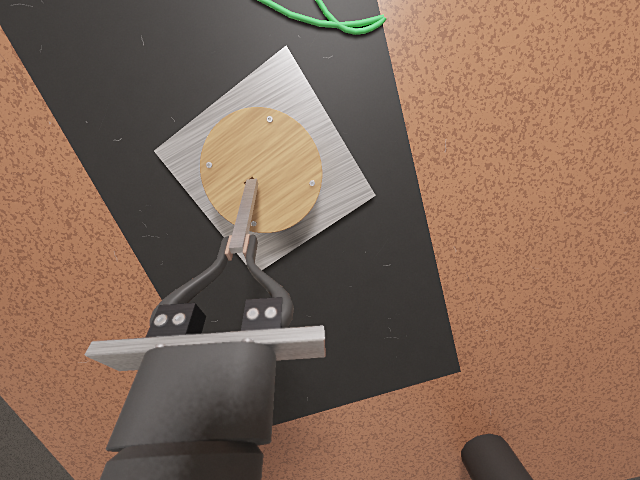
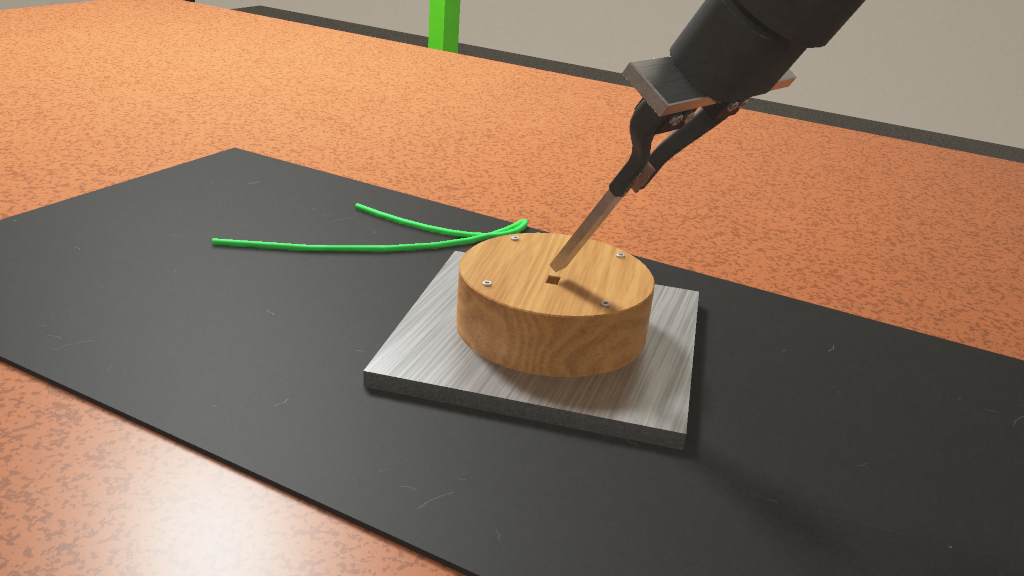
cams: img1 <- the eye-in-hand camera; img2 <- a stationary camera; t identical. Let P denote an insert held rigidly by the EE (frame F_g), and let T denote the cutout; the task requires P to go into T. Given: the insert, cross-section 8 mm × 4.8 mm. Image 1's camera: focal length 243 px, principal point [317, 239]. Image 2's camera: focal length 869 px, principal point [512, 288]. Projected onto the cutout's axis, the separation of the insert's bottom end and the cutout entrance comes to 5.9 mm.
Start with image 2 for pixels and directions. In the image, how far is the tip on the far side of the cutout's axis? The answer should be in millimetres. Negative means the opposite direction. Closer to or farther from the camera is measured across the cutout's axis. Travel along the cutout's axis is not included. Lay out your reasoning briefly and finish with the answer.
Image 2: tip at [557, 266], cutout at [553, 279]
Image 1: tip at [252, 181], cutout at [250, 183]
Let g be the gap along the axis, d the offset away from image 2's camera, and s the offset to the right in image 2
s ≈ 1.3 mm
In image 2 it looks 6.8 mm out along the axis: 0.91 g + 0.43 d = 6.8
In image 1 it looks -2.1 mm out along the axis: 0.24 g - 0.82 d - 0.51 s = -2.1
Solving: g = 5.8 mm, d = 3.5 mm
Answer: 3.5
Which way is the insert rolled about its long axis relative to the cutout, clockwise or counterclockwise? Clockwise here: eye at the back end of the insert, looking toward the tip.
Clockwise
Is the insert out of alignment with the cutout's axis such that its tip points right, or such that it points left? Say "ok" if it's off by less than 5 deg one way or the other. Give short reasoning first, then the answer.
Tip at [557, 266]
50 mm back along its center line: [611, 199]
If it were straight, that would be at [568, 168]
The difference has a component of 45.1 px right
At about 2.21 px/mm, that's 45.1 / 2.21 = 20.4 mm
Its back end leans asin(20.4 / 50) = 24° that way, so its tip points left
Answer: Left
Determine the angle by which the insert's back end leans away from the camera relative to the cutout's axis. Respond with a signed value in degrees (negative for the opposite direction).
-21
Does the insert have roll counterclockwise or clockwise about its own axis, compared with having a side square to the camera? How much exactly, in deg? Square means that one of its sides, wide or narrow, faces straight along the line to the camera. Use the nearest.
Can't tell exactly from this view: probably between 41 deg clockwise and 13 deg clockwise. A closer look or another angle would help.
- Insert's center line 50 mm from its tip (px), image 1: [242, 225]
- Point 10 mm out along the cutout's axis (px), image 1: [246, 183]
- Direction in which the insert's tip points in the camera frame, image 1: [-0.05, -0.73, 0.68]
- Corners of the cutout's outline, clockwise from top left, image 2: [549, 275], [560, 277], [557, 284], [545, 282]
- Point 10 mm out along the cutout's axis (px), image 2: [555, 261]
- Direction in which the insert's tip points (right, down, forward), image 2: [-0.44, 0.58, 0.68]
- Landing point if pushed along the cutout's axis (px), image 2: [556, 277]
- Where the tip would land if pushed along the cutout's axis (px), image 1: [254, 181]
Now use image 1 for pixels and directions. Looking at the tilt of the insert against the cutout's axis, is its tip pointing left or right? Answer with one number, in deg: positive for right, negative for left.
-2
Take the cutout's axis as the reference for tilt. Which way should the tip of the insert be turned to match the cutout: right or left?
Right
